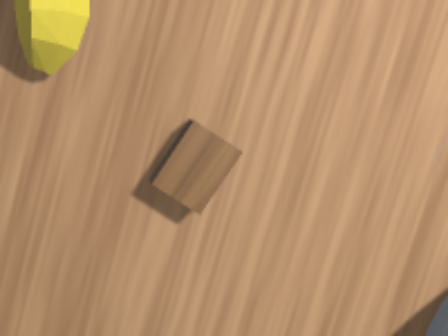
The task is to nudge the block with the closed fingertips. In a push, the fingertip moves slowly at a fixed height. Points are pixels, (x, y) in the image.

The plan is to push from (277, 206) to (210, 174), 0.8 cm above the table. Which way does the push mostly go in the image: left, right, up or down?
left

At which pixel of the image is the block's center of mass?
(194, 166)

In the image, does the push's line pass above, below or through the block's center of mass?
Through it

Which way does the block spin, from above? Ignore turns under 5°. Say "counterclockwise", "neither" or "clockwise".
neither
